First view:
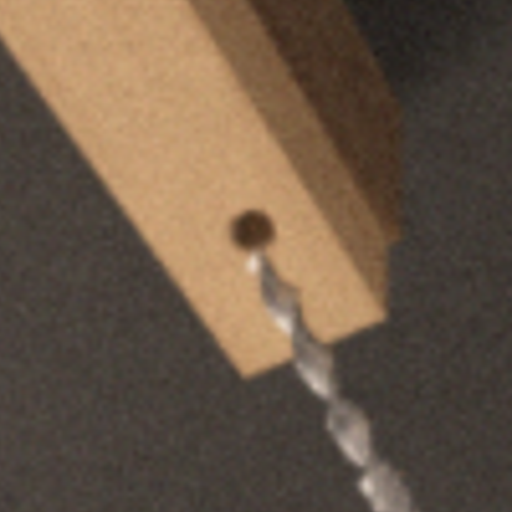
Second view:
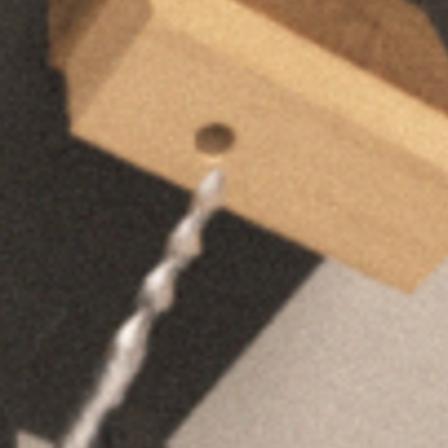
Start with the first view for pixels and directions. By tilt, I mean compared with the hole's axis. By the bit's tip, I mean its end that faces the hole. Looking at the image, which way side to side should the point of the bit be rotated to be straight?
Right
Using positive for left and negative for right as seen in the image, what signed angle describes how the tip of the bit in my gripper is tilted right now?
24°
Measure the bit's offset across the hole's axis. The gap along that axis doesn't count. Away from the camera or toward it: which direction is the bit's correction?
Away from the camera.
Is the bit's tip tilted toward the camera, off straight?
Yes.
